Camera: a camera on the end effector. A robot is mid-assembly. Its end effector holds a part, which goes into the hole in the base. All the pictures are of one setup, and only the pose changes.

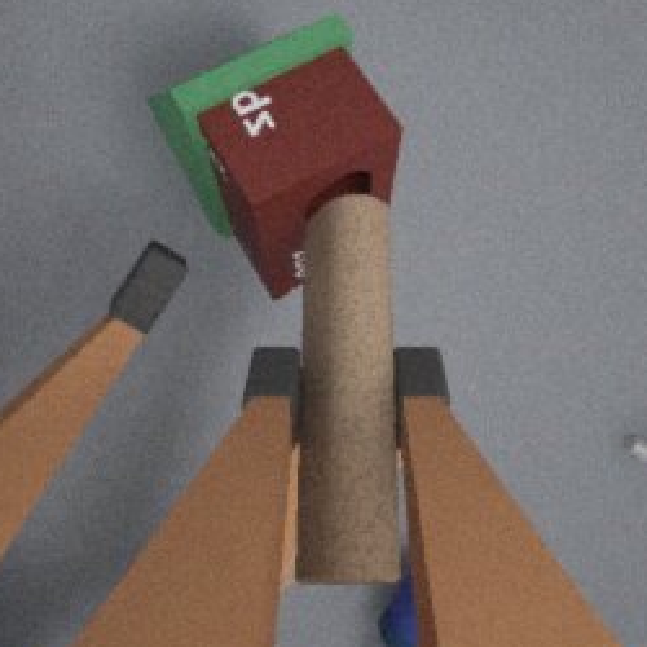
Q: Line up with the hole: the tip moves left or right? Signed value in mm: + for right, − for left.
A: 0.1
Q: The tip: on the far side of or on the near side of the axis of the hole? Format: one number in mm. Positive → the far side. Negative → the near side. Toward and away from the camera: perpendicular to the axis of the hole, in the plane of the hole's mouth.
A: -6.3
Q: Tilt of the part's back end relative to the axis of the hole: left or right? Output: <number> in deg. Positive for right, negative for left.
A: -29
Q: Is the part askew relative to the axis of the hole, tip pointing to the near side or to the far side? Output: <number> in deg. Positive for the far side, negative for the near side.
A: 14
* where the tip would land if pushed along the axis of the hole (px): [332, 195]

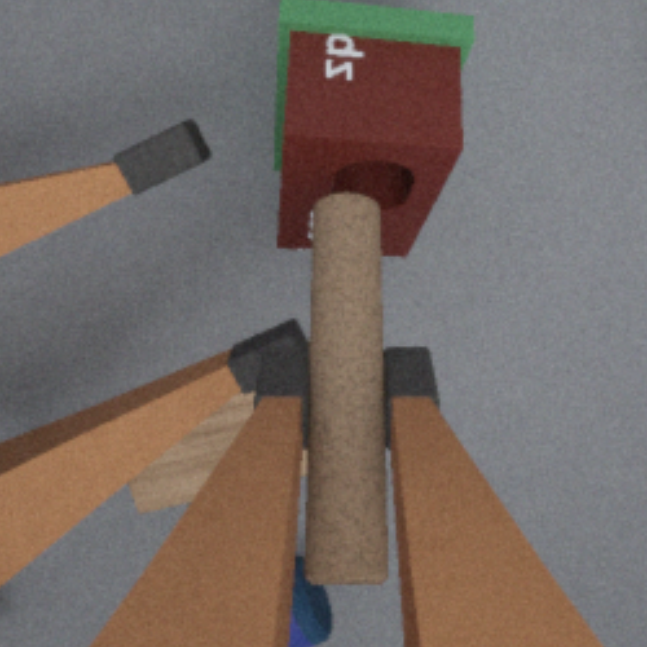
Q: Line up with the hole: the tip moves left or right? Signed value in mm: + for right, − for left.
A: 5.3
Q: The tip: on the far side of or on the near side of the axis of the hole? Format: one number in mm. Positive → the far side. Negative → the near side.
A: -0.2
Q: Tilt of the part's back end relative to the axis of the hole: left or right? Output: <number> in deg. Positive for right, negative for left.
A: 2
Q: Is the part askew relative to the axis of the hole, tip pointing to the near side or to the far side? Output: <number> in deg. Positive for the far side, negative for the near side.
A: 5
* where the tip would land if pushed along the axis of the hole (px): [347, 188]

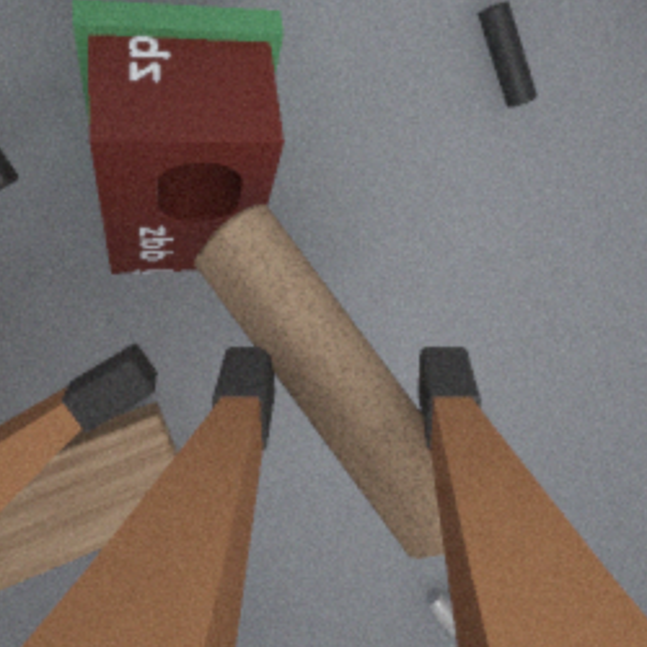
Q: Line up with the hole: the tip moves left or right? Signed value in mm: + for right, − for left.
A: -5.0
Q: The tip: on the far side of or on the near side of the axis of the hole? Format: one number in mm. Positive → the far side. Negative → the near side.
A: -5.3
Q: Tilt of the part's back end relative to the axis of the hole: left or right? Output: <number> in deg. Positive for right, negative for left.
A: 30
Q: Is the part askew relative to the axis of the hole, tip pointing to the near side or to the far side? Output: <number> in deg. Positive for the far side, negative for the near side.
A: -13
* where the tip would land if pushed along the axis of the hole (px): [222, 180]

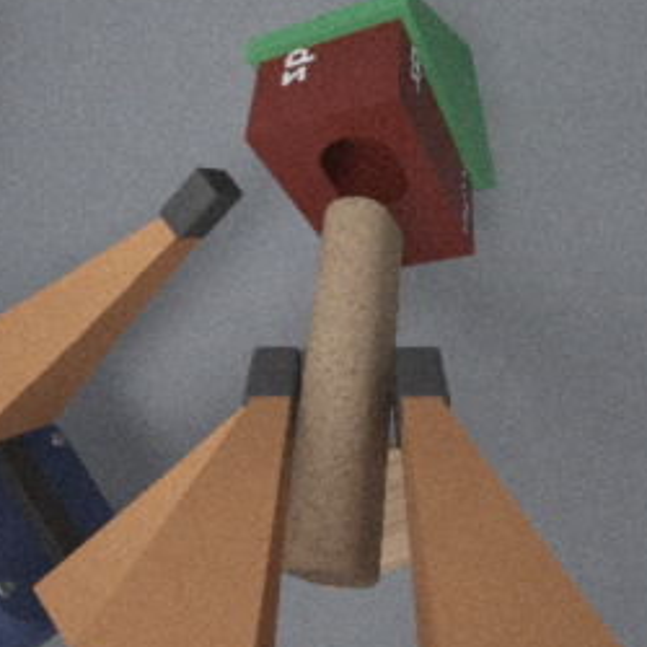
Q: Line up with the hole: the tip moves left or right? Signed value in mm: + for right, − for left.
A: -0.7
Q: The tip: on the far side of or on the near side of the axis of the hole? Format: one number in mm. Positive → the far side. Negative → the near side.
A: 2.4
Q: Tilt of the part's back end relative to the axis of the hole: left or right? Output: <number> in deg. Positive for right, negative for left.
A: -2
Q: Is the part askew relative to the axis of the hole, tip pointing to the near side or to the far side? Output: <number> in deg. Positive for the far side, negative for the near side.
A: -2
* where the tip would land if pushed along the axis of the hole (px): [367, 182]

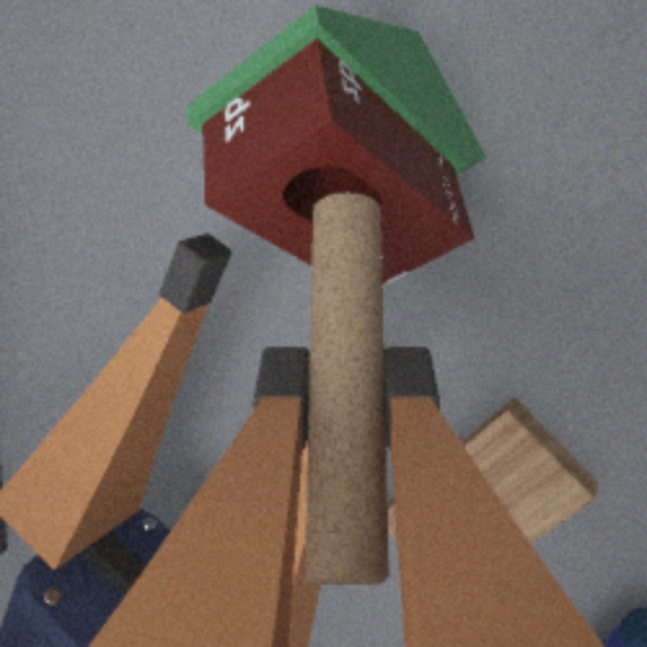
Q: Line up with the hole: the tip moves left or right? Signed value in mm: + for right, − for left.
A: -2.2
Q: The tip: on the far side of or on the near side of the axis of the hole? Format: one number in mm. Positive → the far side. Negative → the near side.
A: -1.2
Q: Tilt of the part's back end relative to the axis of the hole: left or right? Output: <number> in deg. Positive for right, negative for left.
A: -8
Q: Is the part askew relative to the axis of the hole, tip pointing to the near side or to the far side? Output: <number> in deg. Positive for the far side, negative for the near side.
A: -7
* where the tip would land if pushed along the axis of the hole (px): [343, 196]

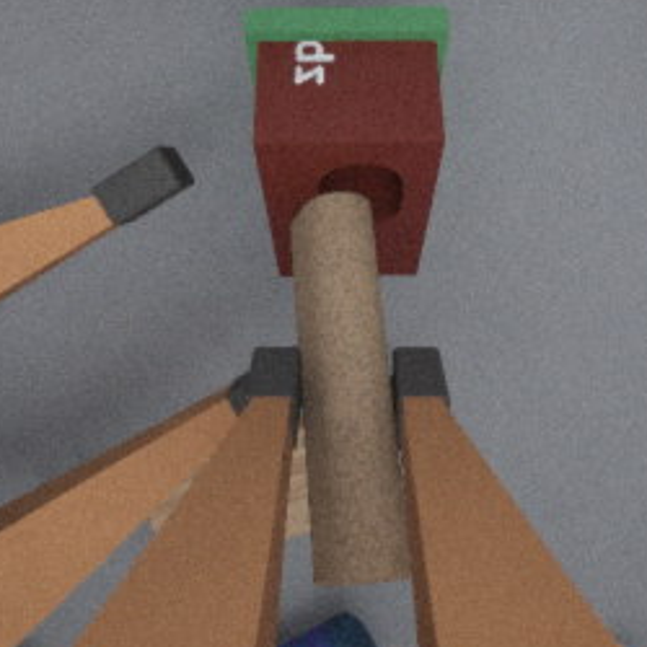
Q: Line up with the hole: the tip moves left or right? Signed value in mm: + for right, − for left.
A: 6.5
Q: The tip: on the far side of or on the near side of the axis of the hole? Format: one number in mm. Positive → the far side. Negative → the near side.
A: 4.9
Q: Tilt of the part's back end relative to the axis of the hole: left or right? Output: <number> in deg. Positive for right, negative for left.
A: 4
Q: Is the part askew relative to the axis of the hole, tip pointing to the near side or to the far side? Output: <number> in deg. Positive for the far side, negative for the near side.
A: -2
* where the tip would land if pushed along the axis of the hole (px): [329, 211]

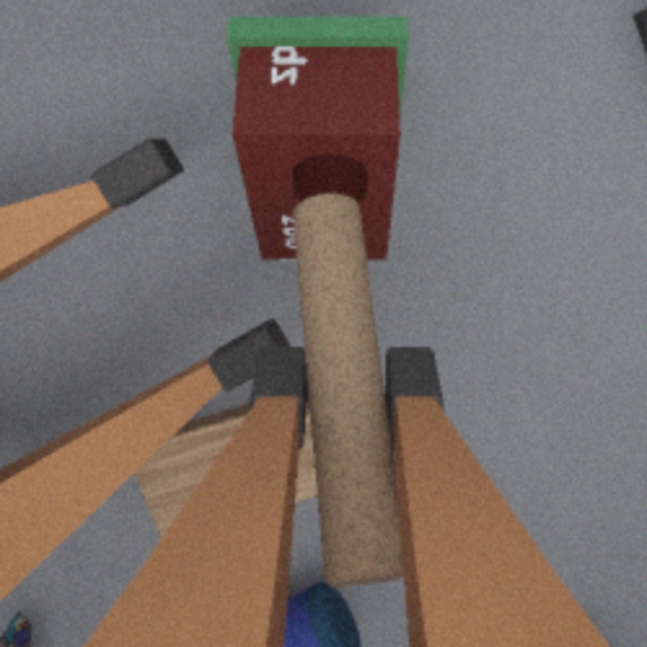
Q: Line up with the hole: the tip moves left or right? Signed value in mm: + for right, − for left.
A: 0.7
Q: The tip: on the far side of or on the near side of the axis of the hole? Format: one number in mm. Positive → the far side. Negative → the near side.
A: -7.0
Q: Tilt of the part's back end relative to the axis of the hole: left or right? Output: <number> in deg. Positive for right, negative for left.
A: 6
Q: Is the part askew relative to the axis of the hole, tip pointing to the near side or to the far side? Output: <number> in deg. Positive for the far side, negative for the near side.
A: 1
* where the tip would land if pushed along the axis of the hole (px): [327, 168]

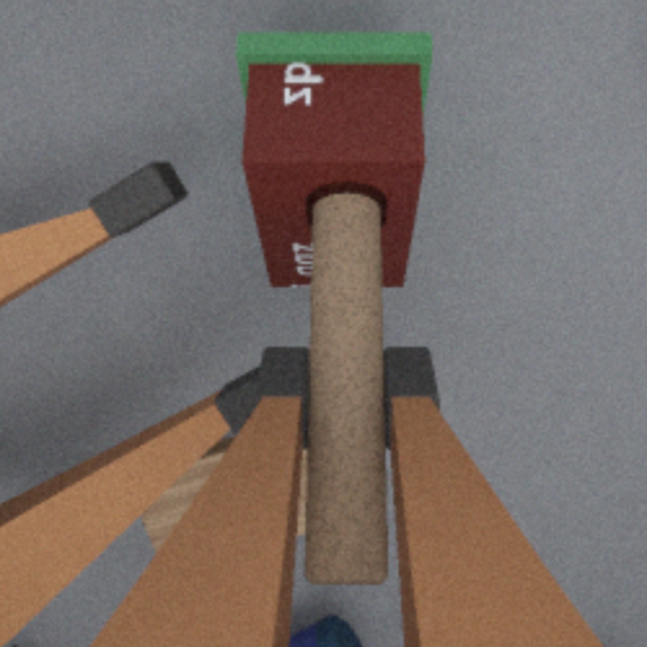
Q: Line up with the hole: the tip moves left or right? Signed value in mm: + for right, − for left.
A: 0.0
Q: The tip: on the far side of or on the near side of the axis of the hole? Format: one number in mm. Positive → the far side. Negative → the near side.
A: 0.0
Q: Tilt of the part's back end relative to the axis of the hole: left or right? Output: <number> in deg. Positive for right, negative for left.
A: 0
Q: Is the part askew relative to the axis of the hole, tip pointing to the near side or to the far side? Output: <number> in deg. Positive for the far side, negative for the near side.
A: 0
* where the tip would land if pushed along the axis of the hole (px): [346, 213]
